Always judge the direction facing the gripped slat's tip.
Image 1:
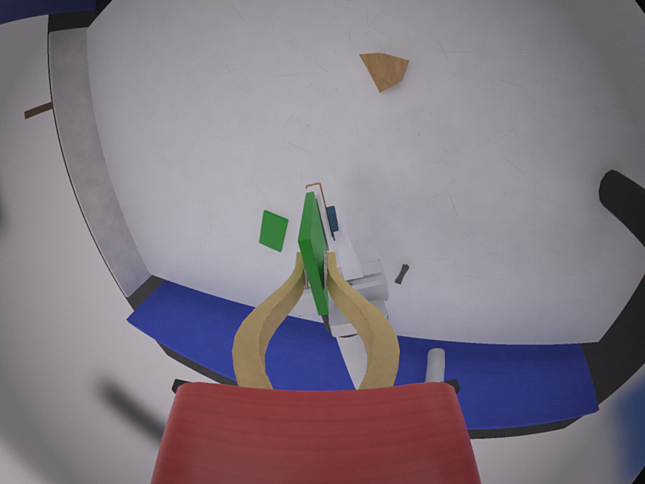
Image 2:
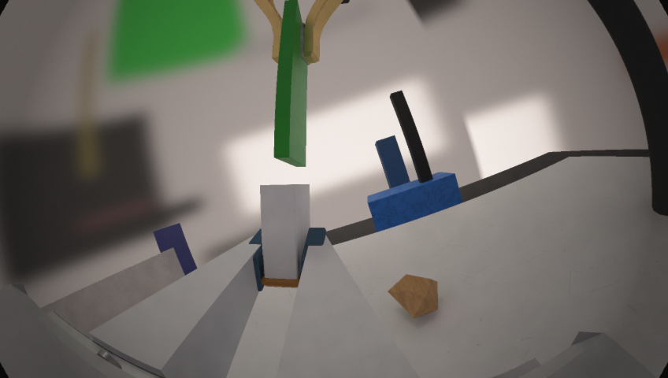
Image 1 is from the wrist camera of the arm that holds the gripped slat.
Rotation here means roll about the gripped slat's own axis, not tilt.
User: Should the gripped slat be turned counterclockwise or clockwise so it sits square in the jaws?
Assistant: Counterclockwise
